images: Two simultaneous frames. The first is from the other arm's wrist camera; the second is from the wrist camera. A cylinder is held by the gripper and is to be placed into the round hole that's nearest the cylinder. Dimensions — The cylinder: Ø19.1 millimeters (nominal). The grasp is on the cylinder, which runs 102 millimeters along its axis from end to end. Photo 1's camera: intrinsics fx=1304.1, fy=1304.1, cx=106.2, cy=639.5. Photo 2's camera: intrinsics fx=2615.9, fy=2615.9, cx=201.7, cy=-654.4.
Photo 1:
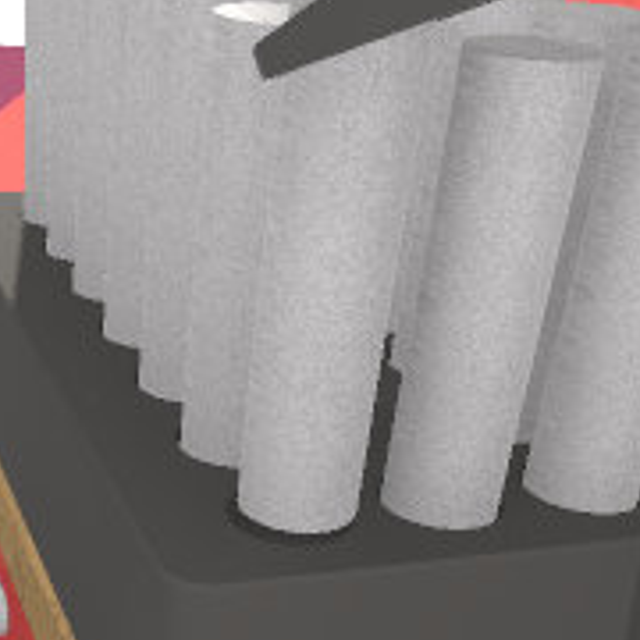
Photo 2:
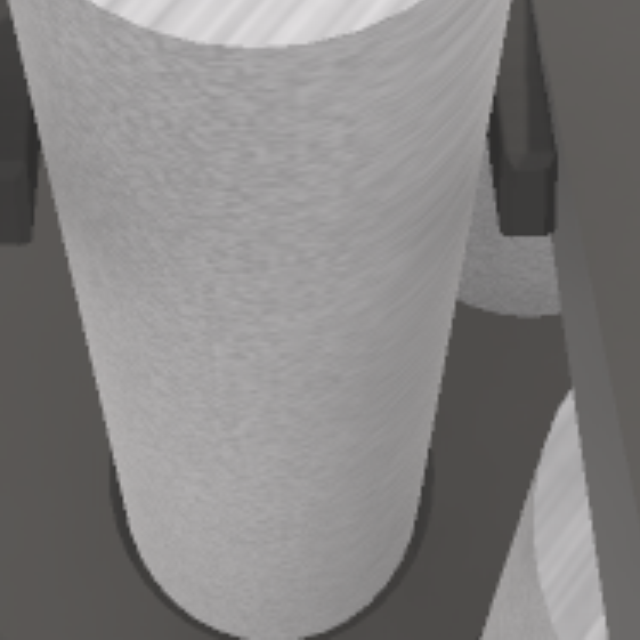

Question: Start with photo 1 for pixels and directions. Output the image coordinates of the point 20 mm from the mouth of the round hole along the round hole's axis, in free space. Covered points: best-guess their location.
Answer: [305, 397]

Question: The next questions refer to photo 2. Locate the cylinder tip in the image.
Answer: [271, 478]

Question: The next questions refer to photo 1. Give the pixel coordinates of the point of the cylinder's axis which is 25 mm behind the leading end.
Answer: [316, 356]

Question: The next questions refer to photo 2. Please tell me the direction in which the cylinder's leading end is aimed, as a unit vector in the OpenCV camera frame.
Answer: [0.03, 0.58, 0.81]

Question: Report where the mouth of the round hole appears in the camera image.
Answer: [271, 469]

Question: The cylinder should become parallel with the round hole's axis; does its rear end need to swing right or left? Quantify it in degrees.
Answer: 0.1 degrees left

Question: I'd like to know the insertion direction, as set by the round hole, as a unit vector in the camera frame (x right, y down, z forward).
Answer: [0.03, 0.58, 0.81]

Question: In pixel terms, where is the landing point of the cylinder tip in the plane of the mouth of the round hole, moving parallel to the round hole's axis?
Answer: [271, 485]

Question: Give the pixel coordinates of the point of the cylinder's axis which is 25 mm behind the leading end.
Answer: [268, 377]

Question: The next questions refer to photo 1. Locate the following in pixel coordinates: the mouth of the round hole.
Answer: [289, 512]

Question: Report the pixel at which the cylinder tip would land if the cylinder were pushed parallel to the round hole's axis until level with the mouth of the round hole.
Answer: [295, 514]

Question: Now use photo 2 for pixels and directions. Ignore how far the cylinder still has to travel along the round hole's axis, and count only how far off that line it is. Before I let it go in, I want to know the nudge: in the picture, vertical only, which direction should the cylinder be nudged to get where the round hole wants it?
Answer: Up

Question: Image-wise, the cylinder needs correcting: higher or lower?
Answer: Higher

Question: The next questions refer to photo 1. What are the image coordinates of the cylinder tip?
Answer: [296, 503]
